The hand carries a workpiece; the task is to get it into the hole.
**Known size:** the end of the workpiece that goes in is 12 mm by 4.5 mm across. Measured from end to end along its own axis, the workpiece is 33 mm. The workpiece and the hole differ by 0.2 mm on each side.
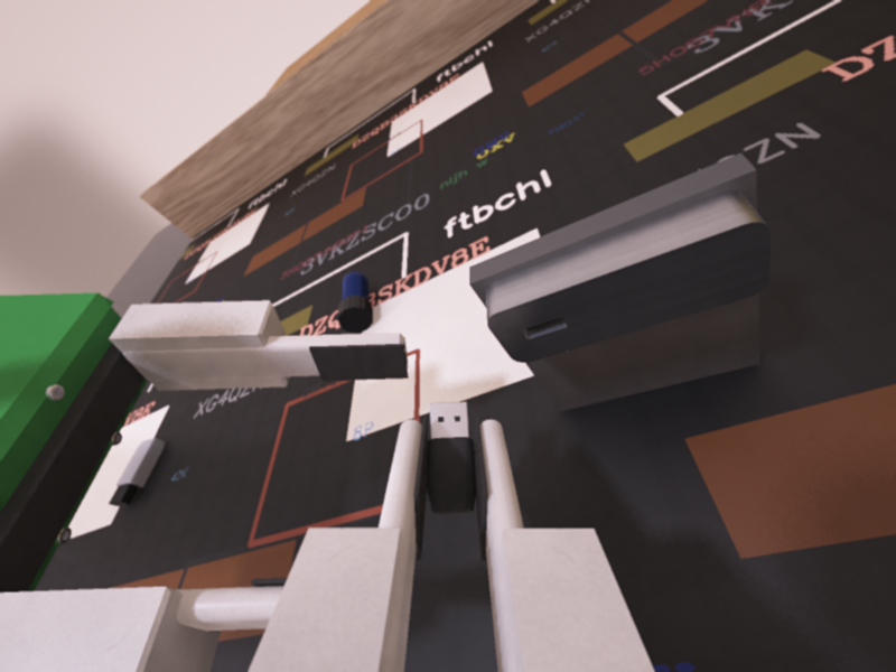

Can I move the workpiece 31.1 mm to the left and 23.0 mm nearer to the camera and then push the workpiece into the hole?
No. That move goes the wrong way. Tilt the workpiece's rear end 3° to the left and 12° nearer to the camera, pivoting on its tip. Roll it 30° anticlockwise, as seen from its rear end. Shift the workpiece 31.1 mm to the right and 23.0 mm nearer to the camera. Then guide it straight in.
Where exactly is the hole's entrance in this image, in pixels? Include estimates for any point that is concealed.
(544, 328)
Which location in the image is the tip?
(448, 404)
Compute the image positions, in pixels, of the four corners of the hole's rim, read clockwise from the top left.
(521, 330), (562, 316), (567, 326), (527, 339)
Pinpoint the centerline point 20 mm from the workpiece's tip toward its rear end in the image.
(451, 466)
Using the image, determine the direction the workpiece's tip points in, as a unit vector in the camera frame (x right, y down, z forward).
[-0.04, -0.88, 0.48]
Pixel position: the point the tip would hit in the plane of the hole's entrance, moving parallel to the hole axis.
(449, 376)
